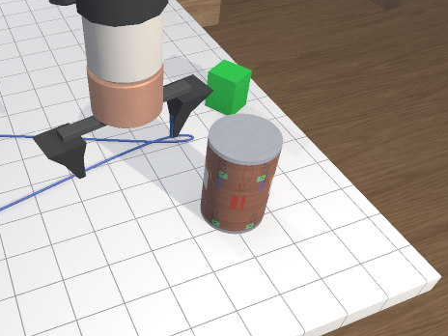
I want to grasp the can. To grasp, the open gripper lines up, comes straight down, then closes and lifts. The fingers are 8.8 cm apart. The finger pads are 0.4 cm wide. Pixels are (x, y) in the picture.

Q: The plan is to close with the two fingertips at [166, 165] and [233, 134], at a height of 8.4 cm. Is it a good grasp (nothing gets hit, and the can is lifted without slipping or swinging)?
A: No
